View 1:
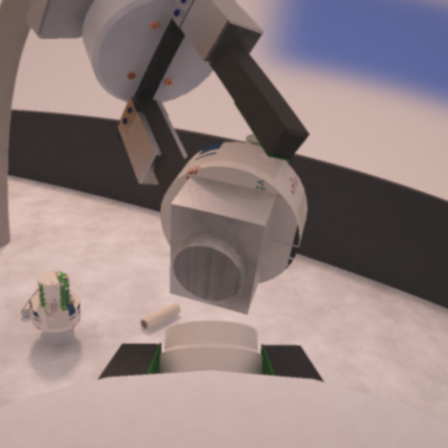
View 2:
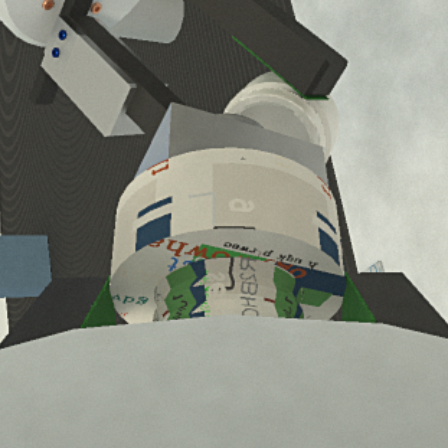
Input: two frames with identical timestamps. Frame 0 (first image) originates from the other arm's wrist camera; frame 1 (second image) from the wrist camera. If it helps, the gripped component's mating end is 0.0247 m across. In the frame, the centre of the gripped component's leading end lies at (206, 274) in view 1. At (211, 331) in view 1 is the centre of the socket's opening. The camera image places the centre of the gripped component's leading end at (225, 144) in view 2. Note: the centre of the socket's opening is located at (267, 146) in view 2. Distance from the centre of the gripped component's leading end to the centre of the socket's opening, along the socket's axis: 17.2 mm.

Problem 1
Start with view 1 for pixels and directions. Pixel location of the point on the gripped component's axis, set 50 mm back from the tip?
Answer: (243, 197)

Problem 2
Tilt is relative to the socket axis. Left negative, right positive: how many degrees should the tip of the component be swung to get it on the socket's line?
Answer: 16.8°

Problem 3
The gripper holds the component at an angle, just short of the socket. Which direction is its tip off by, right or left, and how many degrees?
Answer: Left, 16.8 degrees

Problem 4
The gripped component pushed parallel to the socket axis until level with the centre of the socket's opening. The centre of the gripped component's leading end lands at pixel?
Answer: (206, 325)

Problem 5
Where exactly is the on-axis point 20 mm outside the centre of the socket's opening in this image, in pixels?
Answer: (211, 276)

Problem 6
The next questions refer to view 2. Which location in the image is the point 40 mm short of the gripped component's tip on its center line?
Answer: (227, 272)

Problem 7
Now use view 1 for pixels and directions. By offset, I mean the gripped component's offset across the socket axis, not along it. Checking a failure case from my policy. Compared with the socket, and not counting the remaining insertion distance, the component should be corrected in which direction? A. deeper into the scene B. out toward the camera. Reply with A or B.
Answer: A

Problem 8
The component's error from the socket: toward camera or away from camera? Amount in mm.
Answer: Toward camera, 9.1 mm.

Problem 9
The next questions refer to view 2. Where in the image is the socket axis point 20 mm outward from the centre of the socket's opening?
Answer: (249, 171)

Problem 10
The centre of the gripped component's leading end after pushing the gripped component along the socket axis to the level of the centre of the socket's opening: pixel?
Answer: (243, 125)

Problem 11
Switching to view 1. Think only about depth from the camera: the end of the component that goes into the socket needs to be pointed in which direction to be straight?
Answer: Away from the camera

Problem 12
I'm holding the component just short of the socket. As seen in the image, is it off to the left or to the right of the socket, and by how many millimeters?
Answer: To the left, 1.8 mm

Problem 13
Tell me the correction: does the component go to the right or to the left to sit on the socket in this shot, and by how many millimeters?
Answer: To the right, 1.8 millimeters

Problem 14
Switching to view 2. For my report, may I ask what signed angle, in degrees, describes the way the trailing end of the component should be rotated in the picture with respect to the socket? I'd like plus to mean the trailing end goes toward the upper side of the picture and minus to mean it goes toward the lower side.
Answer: +27.6°

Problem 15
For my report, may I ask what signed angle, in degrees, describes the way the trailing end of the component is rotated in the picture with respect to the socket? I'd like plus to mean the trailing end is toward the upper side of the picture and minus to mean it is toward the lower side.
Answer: -27.6°
